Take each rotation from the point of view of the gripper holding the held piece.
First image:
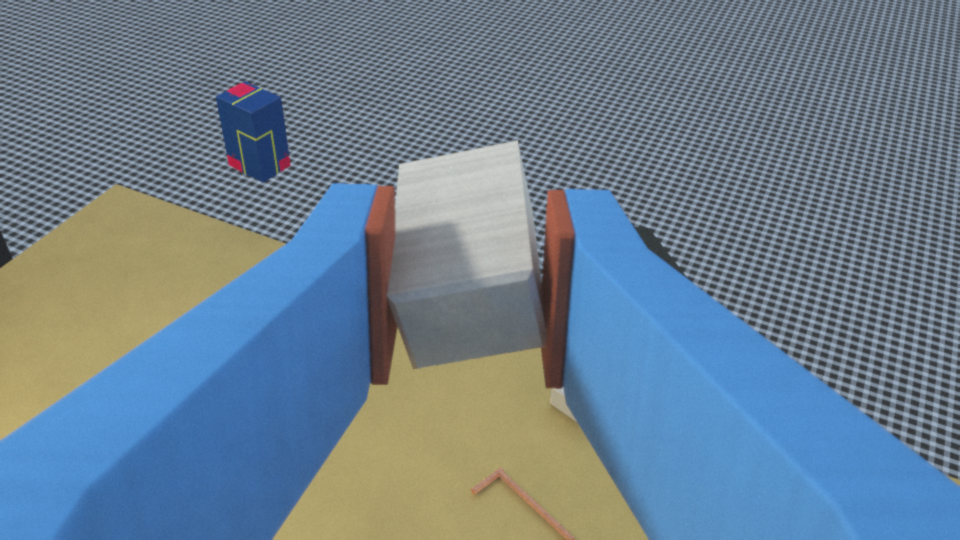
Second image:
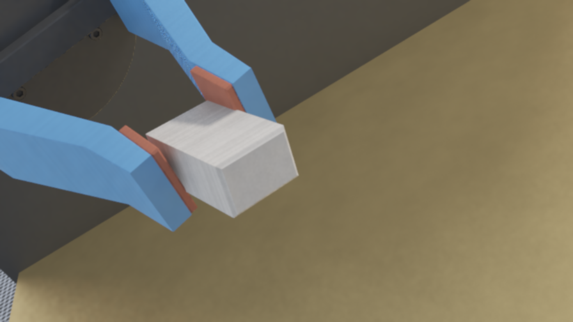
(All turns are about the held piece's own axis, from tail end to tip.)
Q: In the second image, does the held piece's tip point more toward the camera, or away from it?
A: Toward

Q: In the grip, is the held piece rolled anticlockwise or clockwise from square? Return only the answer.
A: Anticlockwise
